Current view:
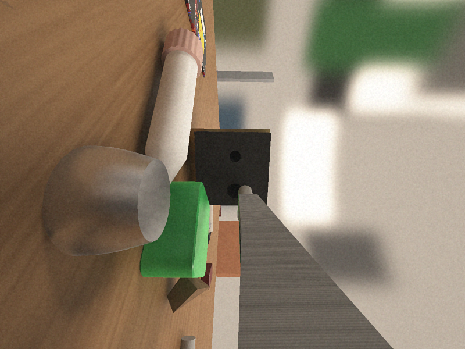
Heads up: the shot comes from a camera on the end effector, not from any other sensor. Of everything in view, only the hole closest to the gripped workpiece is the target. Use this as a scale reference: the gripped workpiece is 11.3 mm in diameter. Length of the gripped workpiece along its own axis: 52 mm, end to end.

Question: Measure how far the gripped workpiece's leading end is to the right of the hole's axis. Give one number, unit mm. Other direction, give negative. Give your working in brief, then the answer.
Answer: Tip at (245,192), hole at (234,190)
Gap along the axis ≈ 5.0 mm
Pushed straight in, it lands at (244,190)
Its miss has a component of 10.1 px to the right
Scale that way ≈ 1.18 px/mm
Offset = 10.1 / 1.18 = 8.6 mm
Final answer: 8.6
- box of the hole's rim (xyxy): [226, 183, 242, 198]
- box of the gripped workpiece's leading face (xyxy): [238, 185, 251, 198]
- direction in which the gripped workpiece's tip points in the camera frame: [0.04, -0.17, 0.99]
